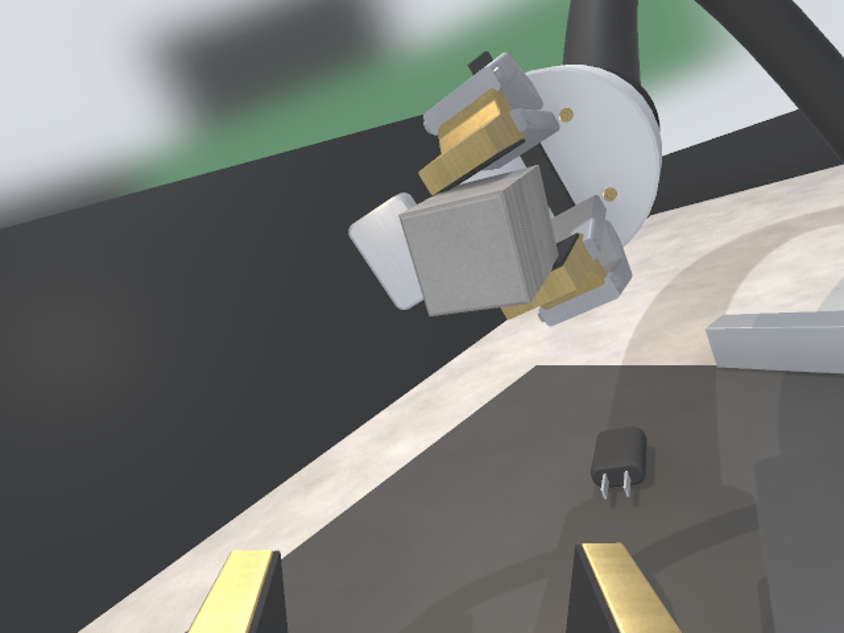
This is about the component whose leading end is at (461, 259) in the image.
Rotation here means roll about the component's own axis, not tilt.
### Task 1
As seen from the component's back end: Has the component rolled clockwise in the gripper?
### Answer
no
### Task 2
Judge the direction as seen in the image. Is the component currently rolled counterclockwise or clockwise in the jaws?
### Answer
clockwise
